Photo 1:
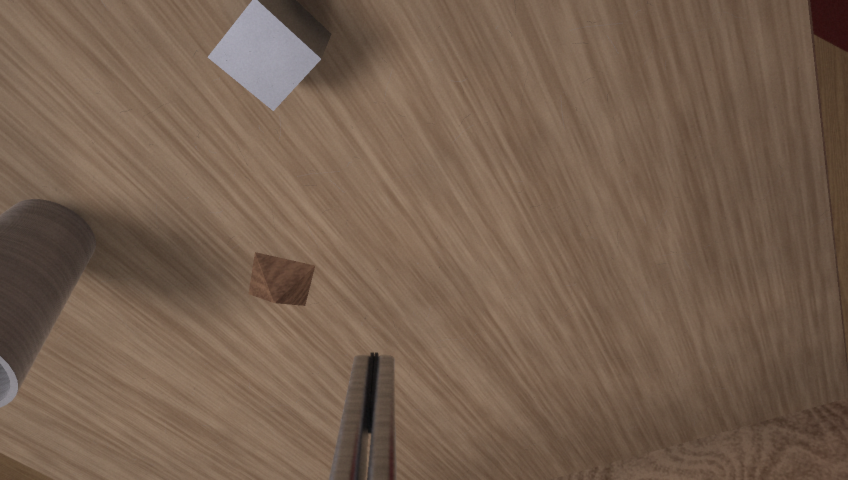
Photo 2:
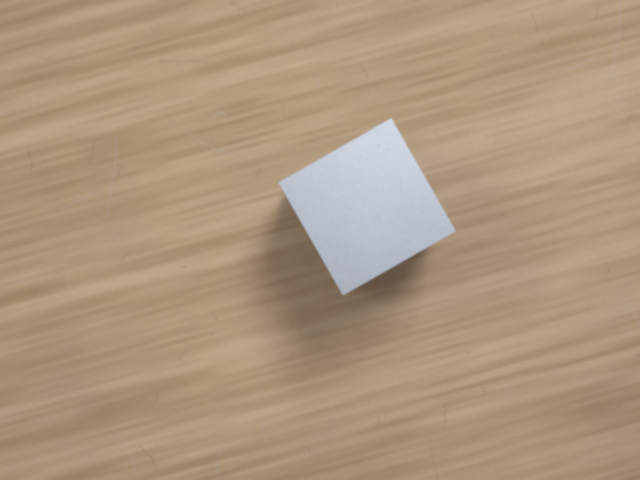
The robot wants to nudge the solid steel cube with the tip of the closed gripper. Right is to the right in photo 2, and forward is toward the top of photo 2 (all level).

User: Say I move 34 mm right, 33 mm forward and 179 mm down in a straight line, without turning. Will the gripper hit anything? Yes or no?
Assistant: Yes
